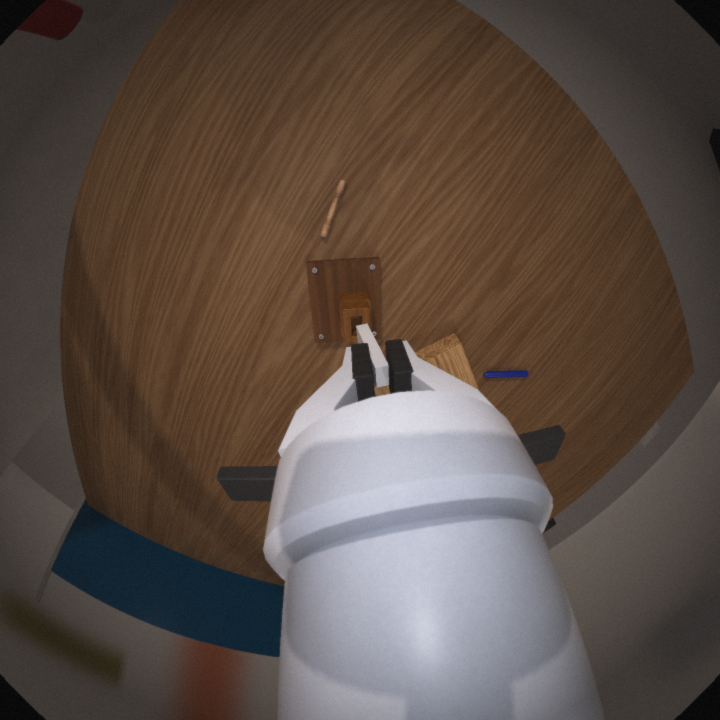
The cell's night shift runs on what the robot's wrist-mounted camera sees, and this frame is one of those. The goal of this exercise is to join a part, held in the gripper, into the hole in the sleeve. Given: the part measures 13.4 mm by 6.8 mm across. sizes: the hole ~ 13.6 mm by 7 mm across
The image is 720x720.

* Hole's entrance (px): x=356, y=326
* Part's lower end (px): x=362, y=333
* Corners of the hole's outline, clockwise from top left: x=350, y=316, x=361, y=316, x=362, y=335, x=351, y=336
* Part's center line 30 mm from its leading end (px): x=376, y=364
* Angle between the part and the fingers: 14 degrees
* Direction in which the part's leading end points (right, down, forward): [-0.25, -0.60, 0.76]
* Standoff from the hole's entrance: 12.2 mm
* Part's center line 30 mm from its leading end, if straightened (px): x=365, y=358
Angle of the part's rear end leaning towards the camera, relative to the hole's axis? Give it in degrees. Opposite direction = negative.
-9
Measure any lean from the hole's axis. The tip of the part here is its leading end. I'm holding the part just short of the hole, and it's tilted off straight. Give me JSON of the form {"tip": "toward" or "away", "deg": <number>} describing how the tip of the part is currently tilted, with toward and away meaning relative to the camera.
{"tip": "toward", "deg": 9}
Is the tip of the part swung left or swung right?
It's swung left.
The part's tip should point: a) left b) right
b
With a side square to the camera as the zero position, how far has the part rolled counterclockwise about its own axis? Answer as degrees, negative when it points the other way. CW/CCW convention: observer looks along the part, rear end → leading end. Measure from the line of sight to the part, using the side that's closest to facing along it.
-16
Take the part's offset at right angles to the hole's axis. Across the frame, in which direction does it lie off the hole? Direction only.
right
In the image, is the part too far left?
No
